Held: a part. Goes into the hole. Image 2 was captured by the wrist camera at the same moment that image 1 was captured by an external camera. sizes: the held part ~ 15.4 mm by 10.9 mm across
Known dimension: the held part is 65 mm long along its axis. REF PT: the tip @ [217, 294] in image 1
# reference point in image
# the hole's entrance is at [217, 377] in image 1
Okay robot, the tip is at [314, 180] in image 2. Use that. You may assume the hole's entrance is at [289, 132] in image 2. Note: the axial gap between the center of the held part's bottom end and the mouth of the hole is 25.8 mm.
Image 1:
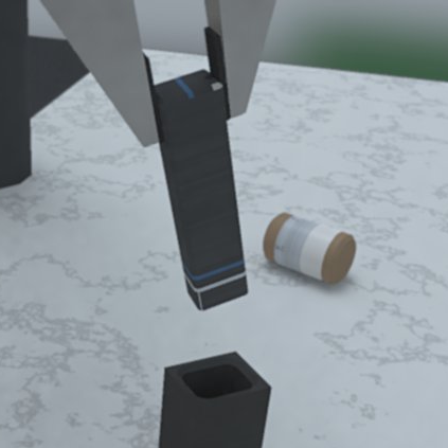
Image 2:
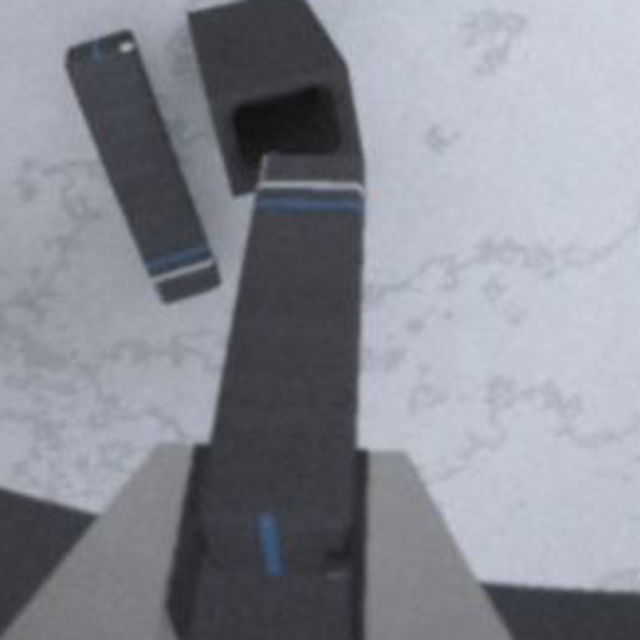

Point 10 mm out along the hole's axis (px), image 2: [300, 158]
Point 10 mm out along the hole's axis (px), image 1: [220, 348]

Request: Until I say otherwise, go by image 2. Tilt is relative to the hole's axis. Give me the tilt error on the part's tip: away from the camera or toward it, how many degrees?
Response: Toward the camera, 1.6°
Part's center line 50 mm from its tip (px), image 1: [193, 140]

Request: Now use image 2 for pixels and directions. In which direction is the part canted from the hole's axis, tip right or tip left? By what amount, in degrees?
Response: Right, 17.5°

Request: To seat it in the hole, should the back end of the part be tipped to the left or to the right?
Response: right
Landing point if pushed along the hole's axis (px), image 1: [209, 369]
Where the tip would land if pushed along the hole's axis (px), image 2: [283, 110]
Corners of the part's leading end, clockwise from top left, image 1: [190, 293], [233, 277], [246, 295], [201, 311]
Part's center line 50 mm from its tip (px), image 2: [286, 442]

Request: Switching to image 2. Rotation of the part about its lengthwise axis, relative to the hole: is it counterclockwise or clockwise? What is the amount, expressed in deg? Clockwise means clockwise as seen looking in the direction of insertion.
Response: Clockwise, 7.3°

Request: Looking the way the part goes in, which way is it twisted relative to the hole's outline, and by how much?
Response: Clockwise, 7.3°

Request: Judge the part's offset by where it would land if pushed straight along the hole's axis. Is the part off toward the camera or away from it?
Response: toward

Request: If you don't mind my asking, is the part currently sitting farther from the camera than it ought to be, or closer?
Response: closer

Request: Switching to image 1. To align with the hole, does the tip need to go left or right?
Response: Right

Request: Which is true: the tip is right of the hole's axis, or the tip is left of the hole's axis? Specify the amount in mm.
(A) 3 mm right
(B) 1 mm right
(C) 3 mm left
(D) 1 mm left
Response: C

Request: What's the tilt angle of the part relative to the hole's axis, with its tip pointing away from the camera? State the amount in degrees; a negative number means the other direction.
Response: 13.3

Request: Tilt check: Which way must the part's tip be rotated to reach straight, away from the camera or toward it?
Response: The tip must be rotated 13.3° toward the camera.
